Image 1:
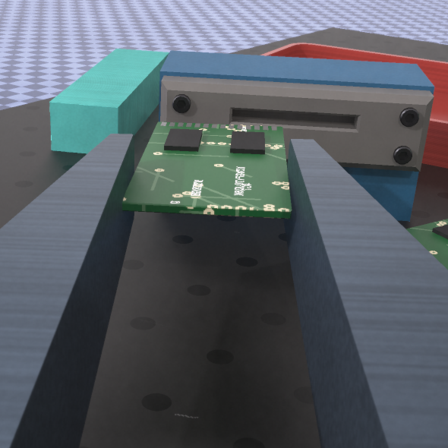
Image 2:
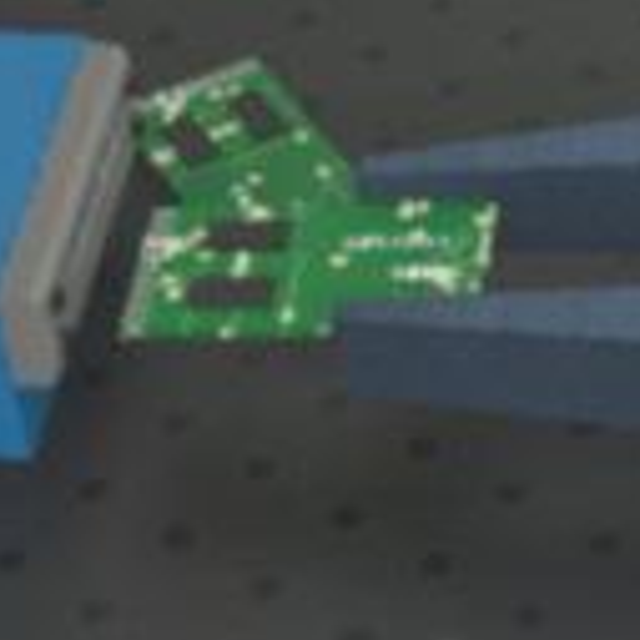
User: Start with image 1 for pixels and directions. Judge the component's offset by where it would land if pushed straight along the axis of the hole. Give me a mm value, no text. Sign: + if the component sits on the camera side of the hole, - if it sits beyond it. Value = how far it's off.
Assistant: 1.5

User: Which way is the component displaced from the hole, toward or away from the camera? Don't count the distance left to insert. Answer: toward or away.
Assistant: toward

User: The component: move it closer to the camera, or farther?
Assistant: Farther

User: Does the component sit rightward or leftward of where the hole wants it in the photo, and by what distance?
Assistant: Leftward, 18.1 mm

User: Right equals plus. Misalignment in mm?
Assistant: -18.1 mm

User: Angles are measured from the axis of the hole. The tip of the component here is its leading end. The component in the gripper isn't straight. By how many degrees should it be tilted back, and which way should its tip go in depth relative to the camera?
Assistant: 2°, tip toward the camera

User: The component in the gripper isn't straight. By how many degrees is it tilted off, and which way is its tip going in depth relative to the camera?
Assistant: 2°, tip away from the camera
